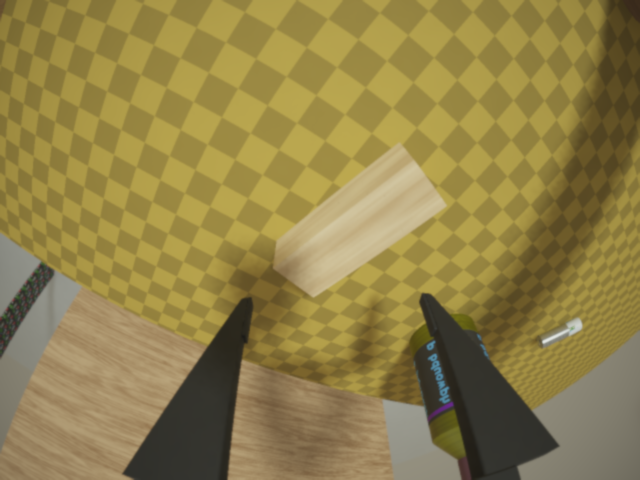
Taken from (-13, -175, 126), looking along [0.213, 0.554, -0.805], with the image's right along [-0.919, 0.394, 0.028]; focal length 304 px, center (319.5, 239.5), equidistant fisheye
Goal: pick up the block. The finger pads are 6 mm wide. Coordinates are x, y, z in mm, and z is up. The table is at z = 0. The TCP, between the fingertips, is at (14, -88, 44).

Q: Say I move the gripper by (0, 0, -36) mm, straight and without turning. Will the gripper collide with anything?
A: No.

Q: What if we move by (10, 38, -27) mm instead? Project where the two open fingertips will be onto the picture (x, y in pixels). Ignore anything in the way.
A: (279, 313) and (401, 309)

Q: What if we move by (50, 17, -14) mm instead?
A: (195, 323) and (324, 325)
